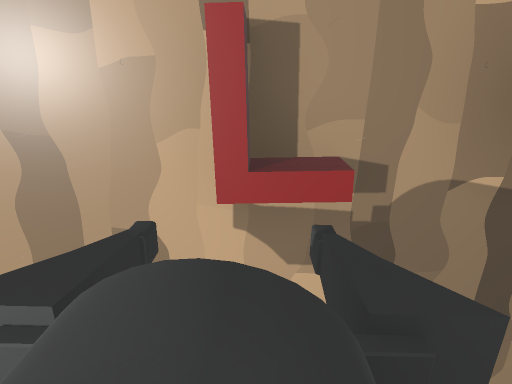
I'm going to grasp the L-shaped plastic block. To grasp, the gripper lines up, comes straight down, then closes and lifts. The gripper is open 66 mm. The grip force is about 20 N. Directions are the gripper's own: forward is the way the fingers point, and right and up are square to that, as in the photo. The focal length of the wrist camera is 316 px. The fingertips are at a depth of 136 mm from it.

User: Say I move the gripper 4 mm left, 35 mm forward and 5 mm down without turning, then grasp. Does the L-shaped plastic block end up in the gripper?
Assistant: No.

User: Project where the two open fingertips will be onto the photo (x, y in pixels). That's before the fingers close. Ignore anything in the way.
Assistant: [171, 215] and [293, 218]

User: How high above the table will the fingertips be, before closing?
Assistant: 11 mm

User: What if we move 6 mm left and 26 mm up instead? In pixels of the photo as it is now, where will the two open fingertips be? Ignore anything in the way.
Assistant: [137, 178] and [300, 181]

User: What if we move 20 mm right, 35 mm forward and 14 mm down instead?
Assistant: [215, 232] and [335, 234]
